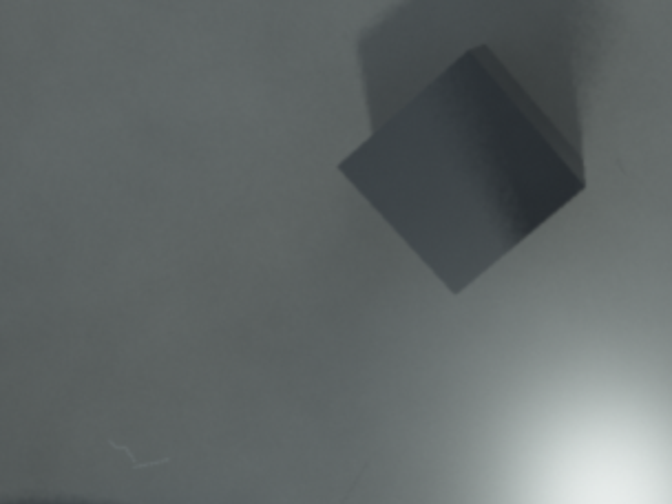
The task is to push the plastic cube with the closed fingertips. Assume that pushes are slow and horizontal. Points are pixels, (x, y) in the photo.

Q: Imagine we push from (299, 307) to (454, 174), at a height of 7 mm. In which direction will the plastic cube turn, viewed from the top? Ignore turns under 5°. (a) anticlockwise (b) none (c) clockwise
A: b
